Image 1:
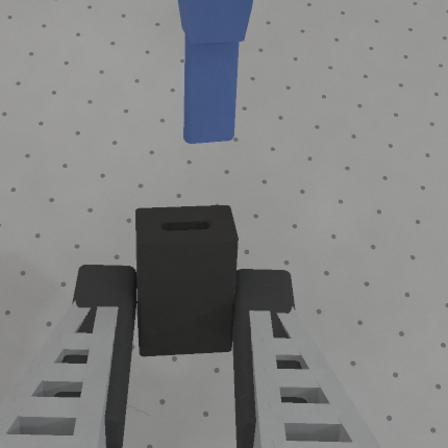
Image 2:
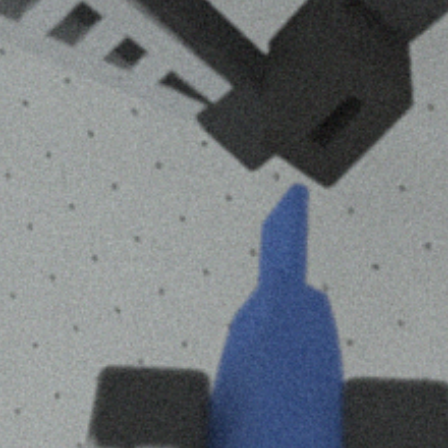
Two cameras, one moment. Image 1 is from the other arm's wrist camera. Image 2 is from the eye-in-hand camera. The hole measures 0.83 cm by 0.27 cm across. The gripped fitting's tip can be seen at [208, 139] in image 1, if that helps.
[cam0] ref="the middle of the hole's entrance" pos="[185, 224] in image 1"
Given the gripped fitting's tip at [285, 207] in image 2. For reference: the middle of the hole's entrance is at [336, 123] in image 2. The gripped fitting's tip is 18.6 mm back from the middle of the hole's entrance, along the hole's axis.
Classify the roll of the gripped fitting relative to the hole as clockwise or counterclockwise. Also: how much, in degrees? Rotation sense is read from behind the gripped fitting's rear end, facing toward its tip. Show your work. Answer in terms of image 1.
Across its tip, its midline runs from [183, 141] to [233, 137]
Matched to the hole, that would run from [183, 139] to [234, 138]
So it's rolled about 6° counterclockwise
=> counterclockwise, 6 deg
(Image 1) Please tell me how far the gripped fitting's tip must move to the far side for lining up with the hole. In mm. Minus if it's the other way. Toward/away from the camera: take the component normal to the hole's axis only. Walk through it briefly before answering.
Image 1: tip at [208, 139], hole at [185, 224]
Image 2: tip at [285, 207], hole at [336, 123]
Let g be the gap along the axis, d the offset away from image 1's camera, and s the offset to the right in image 1
s ≈ 3.3 mm
In image 1 it looks 12.9 mm out along the axis: 0.83 g + 0.56 d - 0.01 s = 12.9
In image 2 it looks -5.6 mm across the axis (right is positive): 0.7 d - 0.72 s = -5.6
Solving: g = 18.7 mm, d = -4.6 mm
=> 4.6
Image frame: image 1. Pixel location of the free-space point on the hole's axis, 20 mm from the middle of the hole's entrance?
[187, 116]
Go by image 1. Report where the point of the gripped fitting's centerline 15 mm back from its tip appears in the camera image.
[212, 45]
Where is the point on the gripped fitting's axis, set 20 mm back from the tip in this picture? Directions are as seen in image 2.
[279, 326]
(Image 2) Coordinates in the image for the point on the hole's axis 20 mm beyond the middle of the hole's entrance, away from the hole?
[336, 222]
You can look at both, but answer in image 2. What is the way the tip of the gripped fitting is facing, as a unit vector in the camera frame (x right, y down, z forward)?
[0.01, -0.57, 0.82]
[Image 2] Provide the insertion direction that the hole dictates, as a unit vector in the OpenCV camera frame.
[0.01, -0.57, 0.82]
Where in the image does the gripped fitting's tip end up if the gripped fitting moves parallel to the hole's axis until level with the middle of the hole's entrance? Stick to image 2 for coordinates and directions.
[289, 116]
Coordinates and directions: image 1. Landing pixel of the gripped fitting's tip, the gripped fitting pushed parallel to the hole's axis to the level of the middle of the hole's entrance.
[205, 240]
